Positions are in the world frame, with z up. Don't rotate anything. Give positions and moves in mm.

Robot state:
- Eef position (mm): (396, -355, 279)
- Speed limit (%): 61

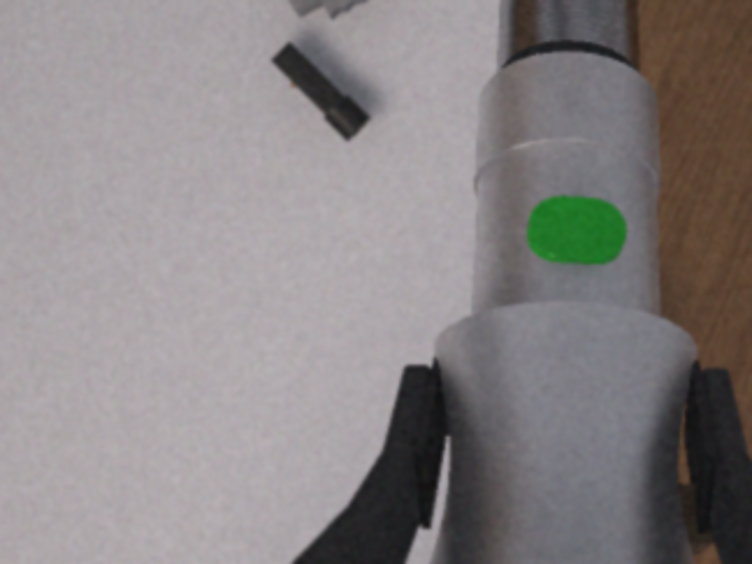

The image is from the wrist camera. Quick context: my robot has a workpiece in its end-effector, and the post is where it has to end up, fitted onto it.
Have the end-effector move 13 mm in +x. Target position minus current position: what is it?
(13, 0, 0)
